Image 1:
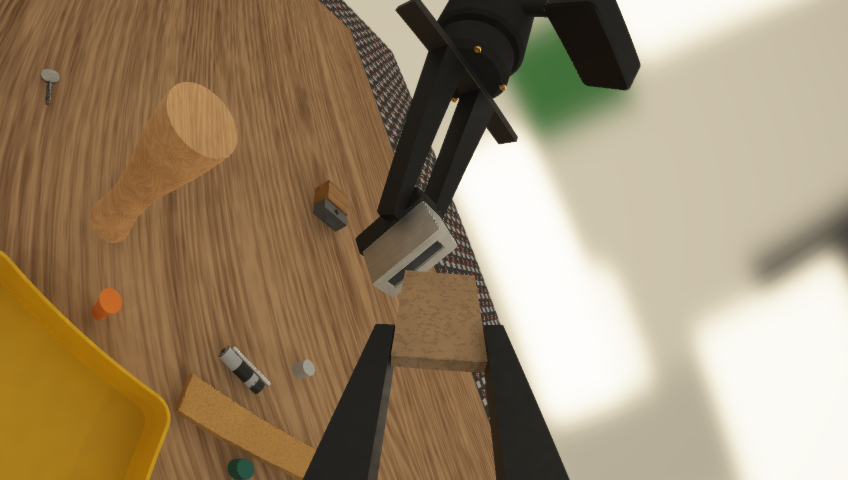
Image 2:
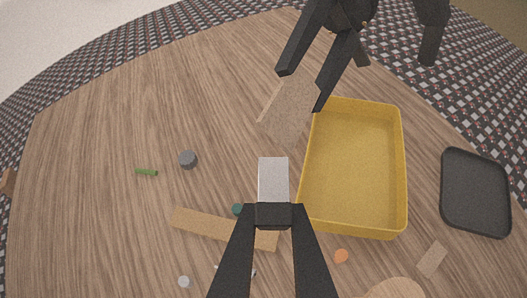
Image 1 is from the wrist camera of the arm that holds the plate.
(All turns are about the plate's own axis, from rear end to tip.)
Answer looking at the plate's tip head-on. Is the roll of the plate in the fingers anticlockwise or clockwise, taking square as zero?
anticlockwise

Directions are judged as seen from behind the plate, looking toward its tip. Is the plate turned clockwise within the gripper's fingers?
yes

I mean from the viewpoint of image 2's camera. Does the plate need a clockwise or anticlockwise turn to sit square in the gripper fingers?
clockwise
